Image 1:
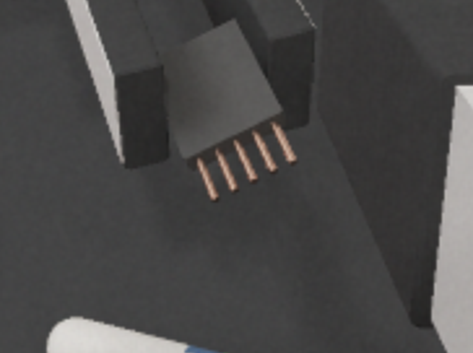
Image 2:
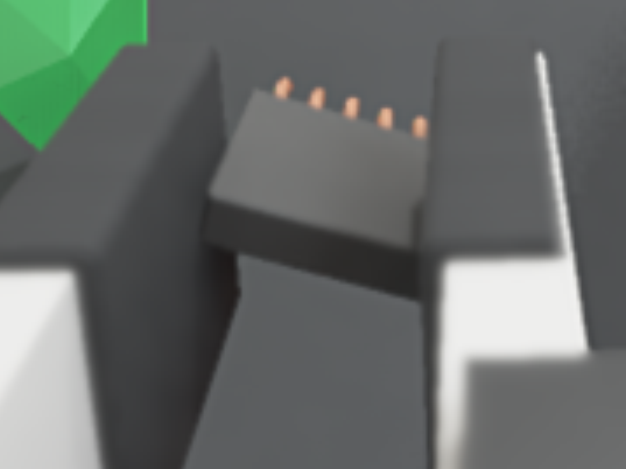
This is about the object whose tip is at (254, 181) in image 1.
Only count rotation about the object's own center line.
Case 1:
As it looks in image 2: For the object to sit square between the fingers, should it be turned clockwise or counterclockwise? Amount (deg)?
Counterclockwise, 19°
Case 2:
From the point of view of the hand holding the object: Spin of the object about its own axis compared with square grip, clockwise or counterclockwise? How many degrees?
Clockwise, 19°
